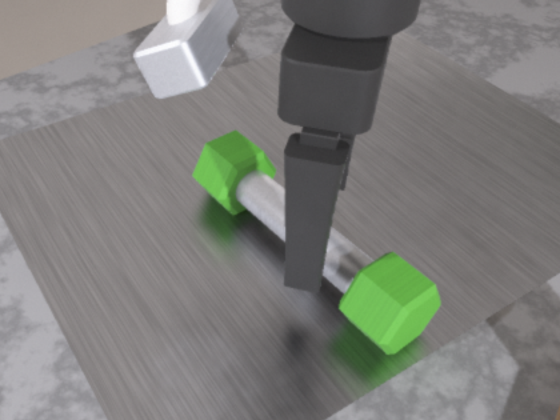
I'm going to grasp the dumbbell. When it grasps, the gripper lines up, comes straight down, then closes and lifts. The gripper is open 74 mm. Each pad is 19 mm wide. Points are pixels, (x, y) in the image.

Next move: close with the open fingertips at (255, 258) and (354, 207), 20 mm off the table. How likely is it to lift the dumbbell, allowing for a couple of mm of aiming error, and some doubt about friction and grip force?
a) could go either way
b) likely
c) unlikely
a
